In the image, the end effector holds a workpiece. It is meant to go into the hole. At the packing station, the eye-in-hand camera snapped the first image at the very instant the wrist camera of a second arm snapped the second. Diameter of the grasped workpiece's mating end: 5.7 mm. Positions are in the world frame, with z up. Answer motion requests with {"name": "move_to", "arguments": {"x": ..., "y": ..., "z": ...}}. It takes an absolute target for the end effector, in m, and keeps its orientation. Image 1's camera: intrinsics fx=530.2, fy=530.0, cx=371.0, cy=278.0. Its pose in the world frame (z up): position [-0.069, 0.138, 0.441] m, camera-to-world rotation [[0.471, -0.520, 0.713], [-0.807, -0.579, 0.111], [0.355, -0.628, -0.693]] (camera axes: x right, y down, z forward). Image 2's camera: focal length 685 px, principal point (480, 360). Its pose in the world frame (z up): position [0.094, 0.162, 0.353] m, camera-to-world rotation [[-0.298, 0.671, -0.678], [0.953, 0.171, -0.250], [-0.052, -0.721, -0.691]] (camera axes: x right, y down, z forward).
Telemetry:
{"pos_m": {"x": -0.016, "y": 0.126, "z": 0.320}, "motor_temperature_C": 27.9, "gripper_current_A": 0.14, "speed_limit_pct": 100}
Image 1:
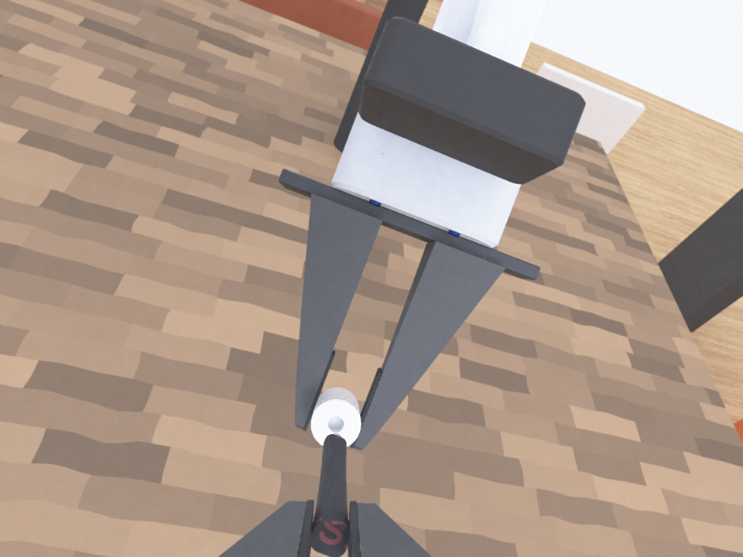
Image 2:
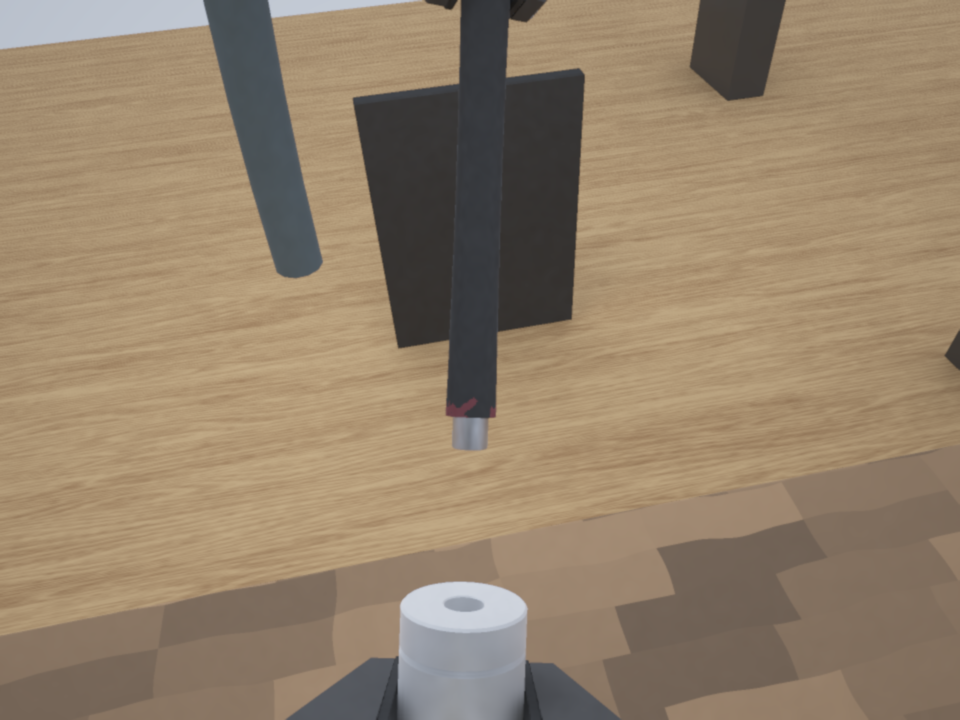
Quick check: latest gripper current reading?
0.14 A
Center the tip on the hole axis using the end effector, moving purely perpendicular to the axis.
{"name": "move_to", "arguments": {"x": -0.016, "y": 0.126, "z": 0.320}}
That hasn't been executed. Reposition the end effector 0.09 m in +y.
{"name": "move_to", "arguments": {"x": -0.016, "y": 0.216, "z": 0.320}}
